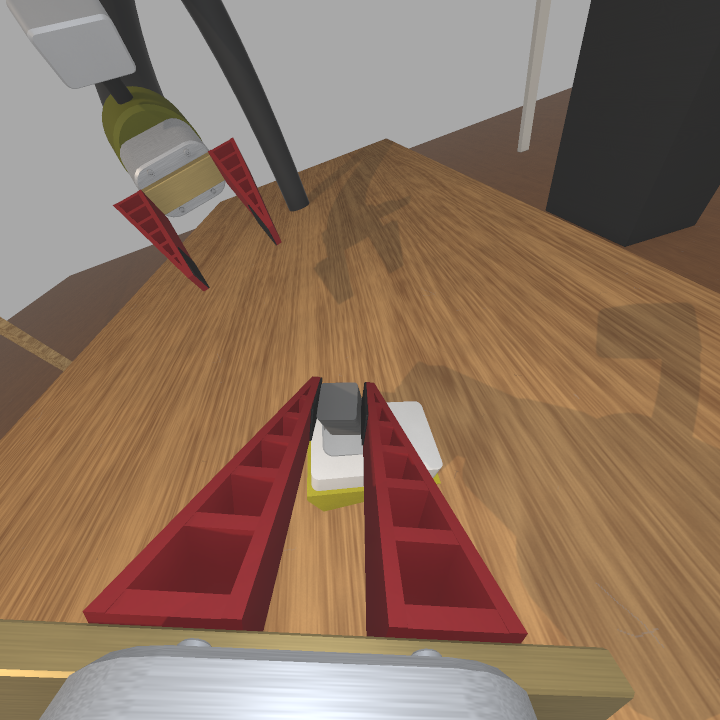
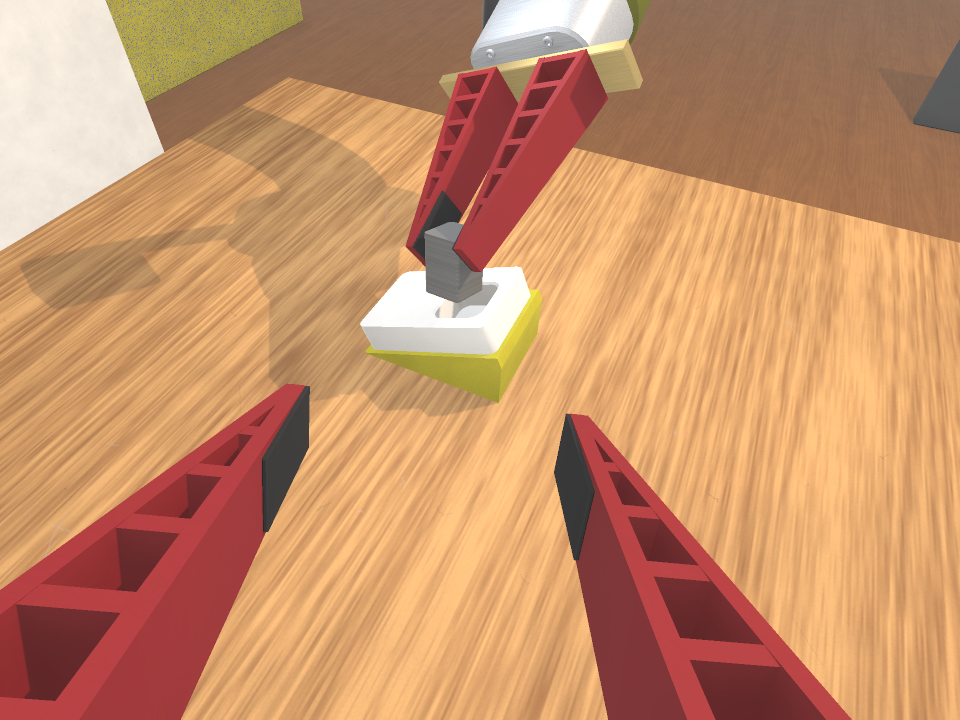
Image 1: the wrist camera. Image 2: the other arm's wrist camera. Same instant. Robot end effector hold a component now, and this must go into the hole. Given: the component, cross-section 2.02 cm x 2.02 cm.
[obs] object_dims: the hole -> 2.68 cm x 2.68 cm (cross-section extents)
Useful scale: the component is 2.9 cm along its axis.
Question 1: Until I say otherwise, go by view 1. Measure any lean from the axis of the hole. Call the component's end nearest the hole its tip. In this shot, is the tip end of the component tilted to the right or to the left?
It's tilted to the right.
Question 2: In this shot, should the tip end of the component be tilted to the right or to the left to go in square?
It should be tilted to the left.
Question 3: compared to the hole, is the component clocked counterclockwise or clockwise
clockwise
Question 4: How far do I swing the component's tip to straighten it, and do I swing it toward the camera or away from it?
18°, toward the camera
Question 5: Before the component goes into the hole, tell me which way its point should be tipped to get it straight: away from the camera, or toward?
Toward
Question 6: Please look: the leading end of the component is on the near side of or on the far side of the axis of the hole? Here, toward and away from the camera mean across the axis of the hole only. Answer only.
Far side
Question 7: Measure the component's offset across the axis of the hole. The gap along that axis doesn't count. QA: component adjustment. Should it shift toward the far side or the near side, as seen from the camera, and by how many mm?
Near side, 4.7 mm
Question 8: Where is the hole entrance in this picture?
[346, 432]
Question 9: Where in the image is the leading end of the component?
[346, 418]
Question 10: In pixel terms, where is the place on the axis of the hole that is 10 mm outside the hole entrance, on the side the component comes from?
[347, 424]
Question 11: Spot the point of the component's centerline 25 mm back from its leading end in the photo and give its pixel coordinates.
[339, 403]
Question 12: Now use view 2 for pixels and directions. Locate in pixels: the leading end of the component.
[454, 290]
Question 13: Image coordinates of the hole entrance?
[465, 299]
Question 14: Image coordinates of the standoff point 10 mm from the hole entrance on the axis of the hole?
[458, 282]
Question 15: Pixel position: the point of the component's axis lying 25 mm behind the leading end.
[454, 239]
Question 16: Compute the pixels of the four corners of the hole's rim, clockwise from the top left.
[454, 283], [500, 282], [477, 316], [430, 316]
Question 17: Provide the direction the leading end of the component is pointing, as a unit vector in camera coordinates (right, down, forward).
[-0.03, 0.85, 0.53]
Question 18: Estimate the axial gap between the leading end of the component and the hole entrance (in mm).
8.9 mm
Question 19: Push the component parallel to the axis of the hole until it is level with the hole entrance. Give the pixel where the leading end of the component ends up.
[460, 305]
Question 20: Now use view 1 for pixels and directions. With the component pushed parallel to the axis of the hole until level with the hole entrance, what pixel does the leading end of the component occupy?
[345, 426]
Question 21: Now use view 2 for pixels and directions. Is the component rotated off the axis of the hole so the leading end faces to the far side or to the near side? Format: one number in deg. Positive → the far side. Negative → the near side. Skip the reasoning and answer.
-1
